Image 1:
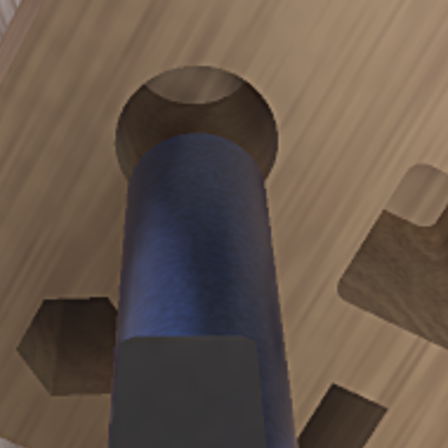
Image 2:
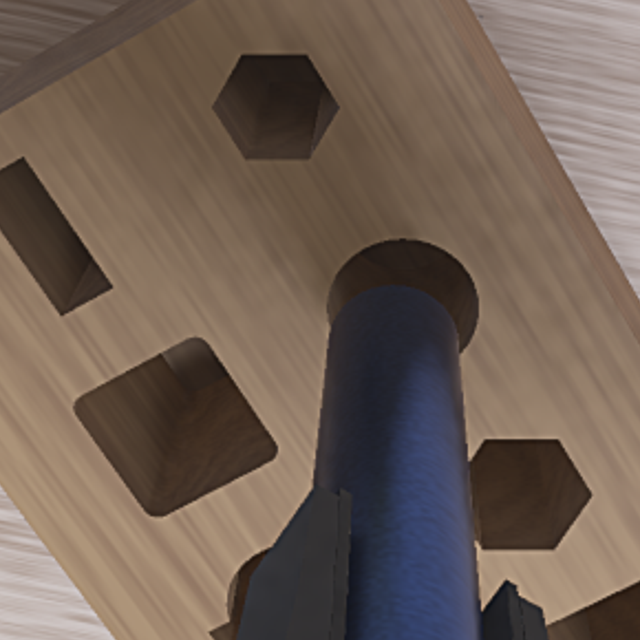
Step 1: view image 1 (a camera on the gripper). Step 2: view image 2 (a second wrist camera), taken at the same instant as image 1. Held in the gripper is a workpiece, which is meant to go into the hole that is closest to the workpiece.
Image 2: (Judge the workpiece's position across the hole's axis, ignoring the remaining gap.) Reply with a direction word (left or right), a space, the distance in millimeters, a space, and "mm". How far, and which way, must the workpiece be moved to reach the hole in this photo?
right 1.3 mm

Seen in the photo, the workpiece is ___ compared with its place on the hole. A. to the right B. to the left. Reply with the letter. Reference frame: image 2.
B

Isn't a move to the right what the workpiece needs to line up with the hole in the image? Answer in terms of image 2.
Yes

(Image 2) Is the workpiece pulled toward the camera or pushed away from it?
pulled
